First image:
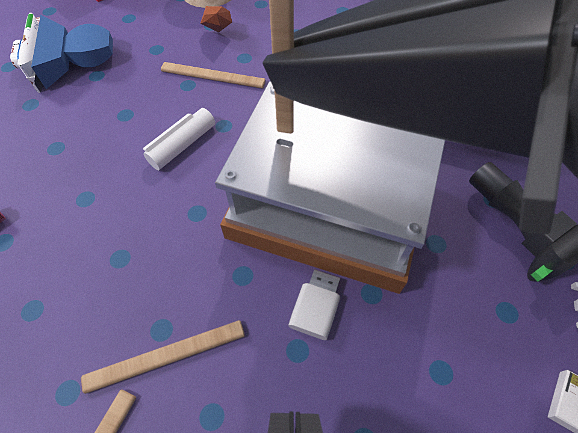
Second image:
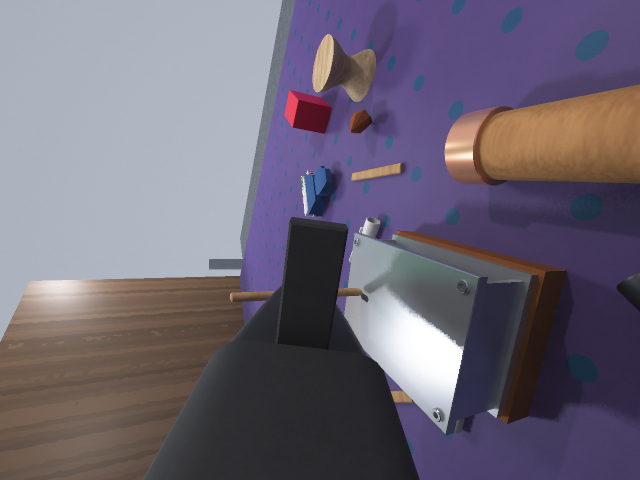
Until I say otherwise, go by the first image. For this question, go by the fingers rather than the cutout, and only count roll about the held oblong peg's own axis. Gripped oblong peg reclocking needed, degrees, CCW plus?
-12°
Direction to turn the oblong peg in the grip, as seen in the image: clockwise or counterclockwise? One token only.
clockwise
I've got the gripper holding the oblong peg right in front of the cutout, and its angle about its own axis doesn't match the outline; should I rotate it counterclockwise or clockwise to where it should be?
Rotate it 8° clockwise.
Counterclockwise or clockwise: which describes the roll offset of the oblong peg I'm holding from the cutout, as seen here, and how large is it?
Counterclockwise, 8°.
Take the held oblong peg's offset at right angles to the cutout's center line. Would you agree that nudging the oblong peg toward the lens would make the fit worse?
No
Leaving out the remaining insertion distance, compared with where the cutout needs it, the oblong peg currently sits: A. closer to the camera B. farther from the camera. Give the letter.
B
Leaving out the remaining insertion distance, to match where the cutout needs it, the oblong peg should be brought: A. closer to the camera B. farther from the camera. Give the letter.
A
